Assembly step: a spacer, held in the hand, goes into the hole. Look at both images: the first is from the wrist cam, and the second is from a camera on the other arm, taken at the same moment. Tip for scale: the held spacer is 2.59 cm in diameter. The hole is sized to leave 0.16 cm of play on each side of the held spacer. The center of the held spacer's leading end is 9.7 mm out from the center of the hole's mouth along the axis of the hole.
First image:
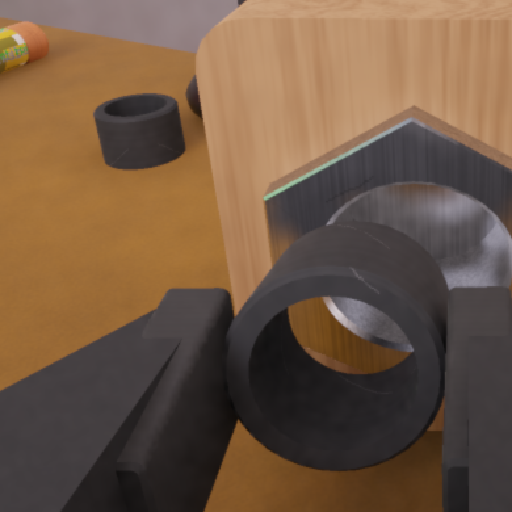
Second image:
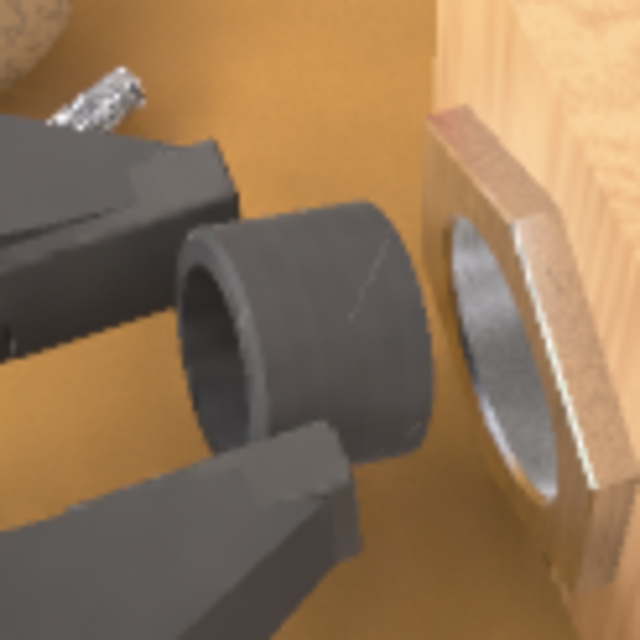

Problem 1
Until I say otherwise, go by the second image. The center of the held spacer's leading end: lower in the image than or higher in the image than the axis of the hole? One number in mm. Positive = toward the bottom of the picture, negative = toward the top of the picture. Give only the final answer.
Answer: -6.7
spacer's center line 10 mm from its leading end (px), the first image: [345, 344]
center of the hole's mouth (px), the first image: [416, 272]
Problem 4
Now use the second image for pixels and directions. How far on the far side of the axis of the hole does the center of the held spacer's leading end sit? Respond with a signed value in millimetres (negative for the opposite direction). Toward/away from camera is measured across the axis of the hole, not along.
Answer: 3.2
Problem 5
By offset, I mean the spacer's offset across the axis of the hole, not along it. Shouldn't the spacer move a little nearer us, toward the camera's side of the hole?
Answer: Yes
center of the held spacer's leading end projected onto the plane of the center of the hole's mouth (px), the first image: [367, 270]
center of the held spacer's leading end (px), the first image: [358, 310]
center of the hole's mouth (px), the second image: [497, 361]
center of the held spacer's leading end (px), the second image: [380, 328]
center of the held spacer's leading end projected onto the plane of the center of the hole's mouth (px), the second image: [470, 299]
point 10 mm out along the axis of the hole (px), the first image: [412, 313]
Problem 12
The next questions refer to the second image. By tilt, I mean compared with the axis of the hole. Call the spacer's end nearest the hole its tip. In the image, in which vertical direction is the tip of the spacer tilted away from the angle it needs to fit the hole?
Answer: Down
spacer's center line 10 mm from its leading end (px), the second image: [287, 346]
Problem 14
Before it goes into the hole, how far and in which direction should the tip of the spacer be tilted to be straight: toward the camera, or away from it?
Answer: 11° toward the camera
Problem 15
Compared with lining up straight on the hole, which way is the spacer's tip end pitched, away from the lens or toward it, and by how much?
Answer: Away from the lens, 11°
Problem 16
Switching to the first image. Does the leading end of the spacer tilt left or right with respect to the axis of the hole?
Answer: right
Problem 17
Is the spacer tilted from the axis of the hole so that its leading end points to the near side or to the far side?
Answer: far side
